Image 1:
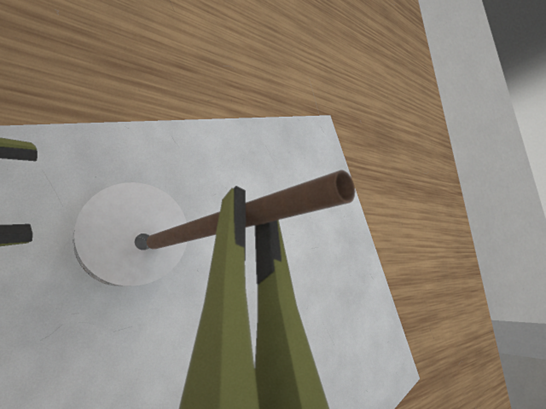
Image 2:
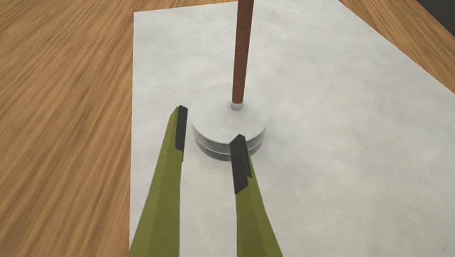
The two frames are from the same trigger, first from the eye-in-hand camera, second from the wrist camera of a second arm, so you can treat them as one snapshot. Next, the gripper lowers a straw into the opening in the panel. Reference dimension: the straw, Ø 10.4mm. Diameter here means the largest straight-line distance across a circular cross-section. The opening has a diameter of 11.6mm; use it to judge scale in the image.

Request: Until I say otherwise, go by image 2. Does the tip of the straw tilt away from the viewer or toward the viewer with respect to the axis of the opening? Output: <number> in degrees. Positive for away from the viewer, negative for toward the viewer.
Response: -7.1
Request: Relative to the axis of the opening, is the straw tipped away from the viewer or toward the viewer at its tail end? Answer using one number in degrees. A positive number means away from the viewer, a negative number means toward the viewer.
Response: +7.1
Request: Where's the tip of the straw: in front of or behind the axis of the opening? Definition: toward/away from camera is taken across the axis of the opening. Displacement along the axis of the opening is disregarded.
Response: Behind
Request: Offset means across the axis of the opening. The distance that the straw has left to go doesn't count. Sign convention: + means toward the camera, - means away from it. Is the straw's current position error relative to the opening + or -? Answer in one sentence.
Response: The error is -.
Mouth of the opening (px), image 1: [143, 241]
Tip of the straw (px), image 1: [154, 241]
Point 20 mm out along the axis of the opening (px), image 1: [150, 237]
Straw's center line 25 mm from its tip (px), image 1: [168, 237]
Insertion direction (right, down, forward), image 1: [-0.56, 0.23, 0.79]
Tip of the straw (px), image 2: [237, 100]
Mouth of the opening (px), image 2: [236, 106]
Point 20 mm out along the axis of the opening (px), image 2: [237, 89]
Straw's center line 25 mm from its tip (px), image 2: [239, 76]
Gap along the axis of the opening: 1.3 mm
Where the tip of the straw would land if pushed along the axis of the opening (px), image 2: [237, 101]
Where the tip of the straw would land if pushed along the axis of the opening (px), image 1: [153, 242]
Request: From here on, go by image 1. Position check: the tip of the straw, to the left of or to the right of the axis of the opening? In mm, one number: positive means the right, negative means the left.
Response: +6.5
